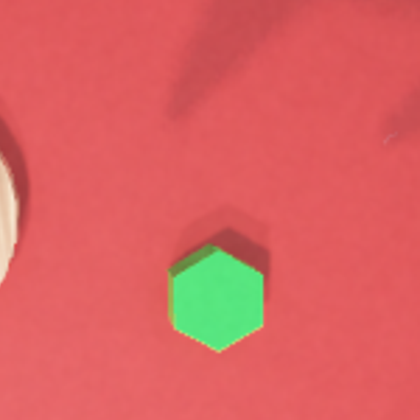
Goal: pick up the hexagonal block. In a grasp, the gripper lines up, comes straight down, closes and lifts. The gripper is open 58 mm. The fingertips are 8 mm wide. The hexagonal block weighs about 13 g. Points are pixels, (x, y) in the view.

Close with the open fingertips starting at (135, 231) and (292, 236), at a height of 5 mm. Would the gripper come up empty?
Yes
